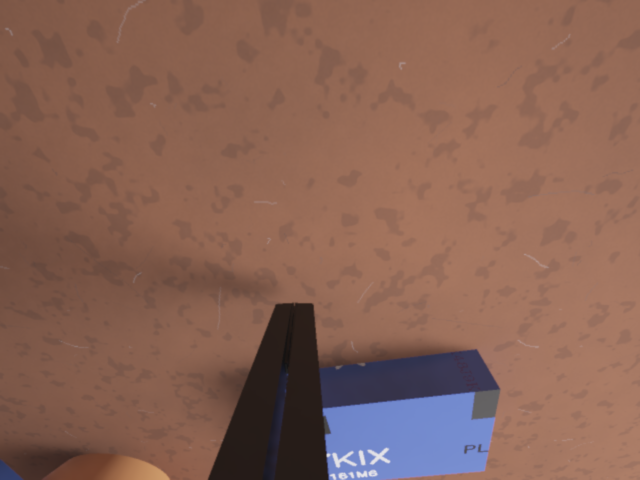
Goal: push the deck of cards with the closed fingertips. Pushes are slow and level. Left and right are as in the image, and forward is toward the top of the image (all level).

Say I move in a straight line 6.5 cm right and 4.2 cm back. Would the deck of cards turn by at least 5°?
Yes

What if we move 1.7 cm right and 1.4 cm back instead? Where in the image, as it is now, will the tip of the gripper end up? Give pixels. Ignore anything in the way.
(342, 334)

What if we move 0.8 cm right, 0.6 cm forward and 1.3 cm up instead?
(316, 321)

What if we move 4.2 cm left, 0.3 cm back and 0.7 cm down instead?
(185, 300)
